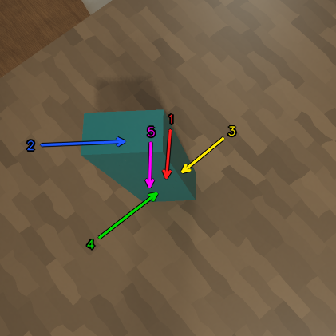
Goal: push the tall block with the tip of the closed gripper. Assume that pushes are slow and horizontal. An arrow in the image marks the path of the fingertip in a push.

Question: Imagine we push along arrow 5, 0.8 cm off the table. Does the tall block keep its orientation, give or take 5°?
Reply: No
